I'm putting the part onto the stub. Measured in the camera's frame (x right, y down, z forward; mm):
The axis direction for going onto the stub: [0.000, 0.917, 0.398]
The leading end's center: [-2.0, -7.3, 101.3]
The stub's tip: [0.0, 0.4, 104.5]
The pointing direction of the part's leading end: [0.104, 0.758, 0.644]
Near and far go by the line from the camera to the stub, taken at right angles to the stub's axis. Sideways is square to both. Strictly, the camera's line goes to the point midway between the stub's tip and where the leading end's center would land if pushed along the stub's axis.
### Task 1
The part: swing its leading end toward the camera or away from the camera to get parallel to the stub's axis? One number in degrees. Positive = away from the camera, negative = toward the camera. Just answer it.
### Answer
-17
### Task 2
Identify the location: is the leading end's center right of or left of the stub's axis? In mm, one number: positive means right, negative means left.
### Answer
-2.0
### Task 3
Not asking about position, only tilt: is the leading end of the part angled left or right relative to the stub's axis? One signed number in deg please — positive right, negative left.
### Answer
6
